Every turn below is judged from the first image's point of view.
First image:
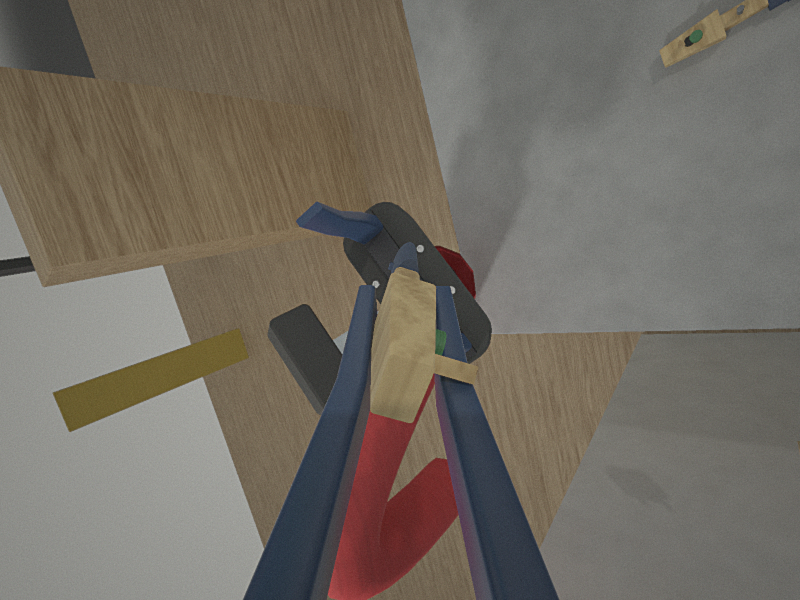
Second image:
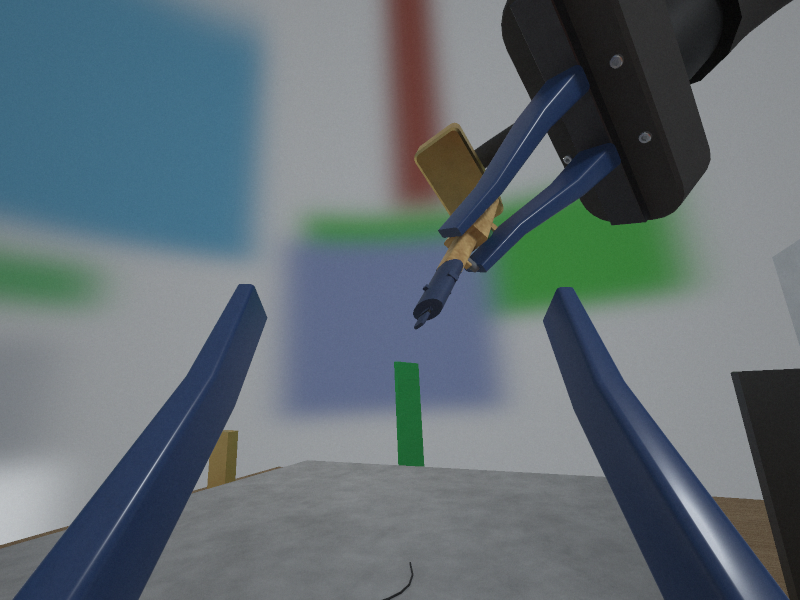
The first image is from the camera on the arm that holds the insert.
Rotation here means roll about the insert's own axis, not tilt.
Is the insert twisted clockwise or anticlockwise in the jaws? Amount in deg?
18° clockwise
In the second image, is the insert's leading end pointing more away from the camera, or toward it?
toward
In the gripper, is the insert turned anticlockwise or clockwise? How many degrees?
18° clockwise
